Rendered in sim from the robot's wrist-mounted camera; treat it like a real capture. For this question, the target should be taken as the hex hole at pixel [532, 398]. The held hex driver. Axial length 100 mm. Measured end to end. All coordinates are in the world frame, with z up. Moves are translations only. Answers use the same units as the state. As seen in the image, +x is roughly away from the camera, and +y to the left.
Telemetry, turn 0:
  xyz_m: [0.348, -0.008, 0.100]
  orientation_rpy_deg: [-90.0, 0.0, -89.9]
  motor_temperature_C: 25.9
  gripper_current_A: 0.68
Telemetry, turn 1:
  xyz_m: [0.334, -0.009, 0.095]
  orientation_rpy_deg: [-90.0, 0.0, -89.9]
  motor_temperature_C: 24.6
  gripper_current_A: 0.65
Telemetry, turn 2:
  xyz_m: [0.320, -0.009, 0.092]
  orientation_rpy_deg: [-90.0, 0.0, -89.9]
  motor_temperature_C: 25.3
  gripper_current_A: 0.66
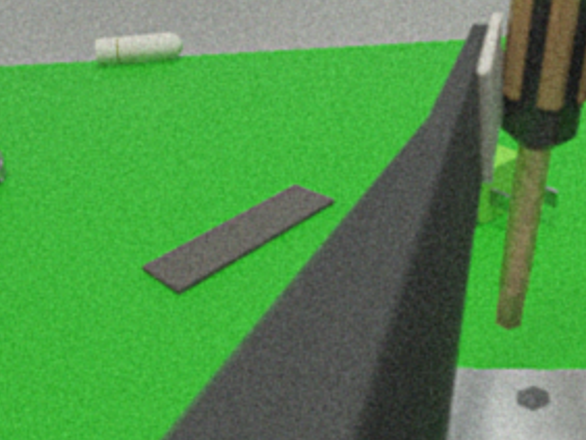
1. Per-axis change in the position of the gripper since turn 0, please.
[-0.028, -0.001, -0.008]
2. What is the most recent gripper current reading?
0.66 A
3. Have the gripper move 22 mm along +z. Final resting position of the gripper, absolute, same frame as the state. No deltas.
[0.320, -0.009, 0.114]
